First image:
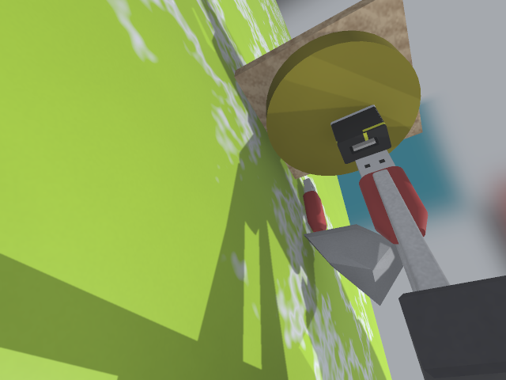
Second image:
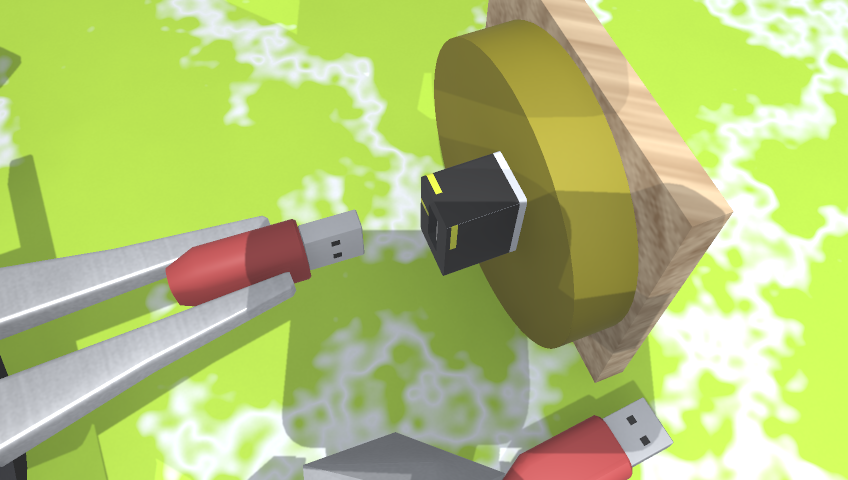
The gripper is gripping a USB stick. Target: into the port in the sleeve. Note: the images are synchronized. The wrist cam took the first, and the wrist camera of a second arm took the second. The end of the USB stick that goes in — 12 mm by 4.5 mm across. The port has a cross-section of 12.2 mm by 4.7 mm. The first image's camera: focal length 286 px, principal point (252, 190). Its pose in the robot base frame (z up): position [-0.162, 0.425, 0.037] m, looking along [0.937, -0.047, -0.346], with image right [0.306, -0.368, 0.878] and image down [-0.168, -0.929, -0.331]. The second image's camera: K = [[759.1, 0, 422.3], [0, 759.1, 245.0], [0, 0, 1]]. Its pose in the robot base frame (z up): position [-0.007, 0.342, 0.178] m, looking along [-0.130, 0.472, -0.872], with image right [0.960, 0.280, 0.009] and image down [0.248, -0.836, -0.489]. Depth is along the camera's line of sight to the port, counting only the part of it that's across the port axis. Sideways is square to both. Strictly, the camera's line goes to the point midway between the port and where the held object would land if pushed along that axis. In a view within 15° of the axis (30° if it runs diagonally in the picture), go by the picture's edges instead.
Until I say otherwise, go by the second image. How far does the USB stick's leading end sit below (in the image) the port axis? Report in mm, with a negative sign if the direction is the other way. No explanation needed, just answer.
-4.0

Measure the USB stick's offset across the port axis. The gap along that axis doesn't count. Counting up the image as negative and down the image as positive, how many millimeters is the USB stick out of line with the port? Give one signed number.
-4.0 mm
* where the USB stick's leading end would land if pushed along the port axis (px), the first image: (362, 138)
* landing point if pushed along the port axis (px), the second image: (424, 210)
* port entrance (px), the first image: (364, 145)
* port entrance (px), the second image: (432, 228)

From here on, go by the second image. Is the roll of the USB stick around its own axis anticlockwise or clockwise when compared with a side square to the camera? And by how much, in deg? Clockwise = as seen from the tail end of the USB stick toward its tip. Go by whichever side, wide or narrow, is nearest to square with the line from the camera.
anticlockwise, 28°
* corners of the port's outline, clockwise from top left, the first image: (349, 147), (377, 136), (379, 144), (352, 154)
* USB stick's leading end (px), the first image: (371, 158)
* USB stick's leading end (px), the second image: (360, 232)
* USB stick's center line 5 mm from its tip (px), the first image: (375, 166)

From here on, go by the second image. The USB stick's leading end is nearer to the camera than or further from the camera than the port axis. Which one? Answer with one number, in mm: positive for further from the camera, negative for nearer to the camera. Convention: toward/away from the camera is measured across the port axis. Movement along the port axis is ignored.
+2.0

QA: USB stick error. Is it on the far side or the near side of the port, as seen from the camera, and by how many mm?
Far side, 2.0 mm

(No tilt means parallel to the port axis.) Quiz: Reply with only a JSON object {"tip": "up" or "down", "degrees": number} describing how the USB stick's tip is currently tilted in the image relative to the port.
{"tip": "down", "degrees": 2}

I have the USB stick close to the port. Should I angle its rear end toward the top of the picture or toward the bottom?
Bottom
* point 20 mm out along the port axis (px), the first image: (377, 176)
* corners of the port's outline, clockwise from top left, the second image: (428, 203), (437, 221), (436, 251), (427, 233)
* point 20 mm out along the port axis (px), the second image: (340, 259)

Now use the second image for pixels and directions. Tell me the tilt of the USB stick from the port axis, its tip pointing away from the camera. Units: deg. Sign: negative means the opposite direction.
-1
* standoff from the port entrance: 14.2 mm
